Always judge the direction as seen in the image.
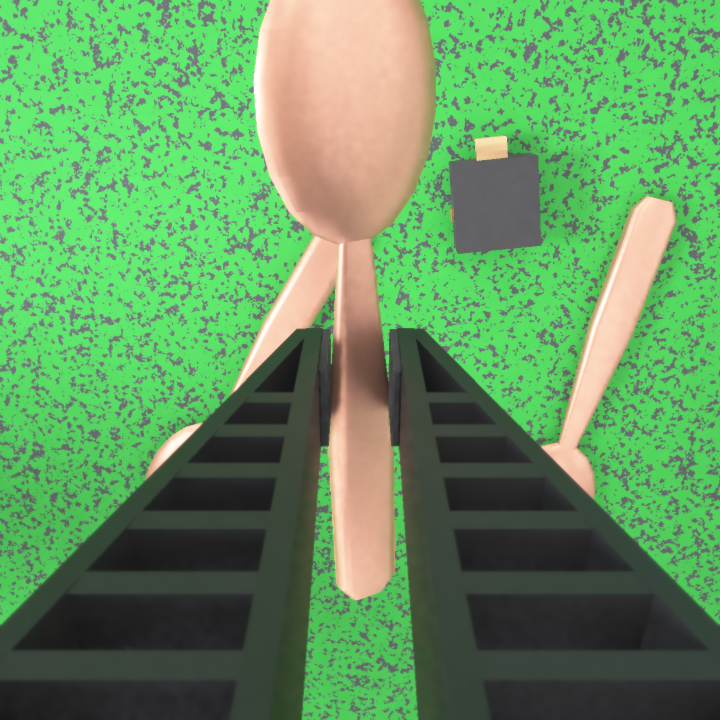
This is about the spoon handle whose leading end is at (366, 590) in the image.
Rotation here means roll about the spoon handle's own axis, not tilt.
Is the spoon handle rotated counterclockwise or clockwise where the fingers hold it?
Counterclockwise

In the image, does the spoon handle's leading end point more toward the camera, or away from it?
Away
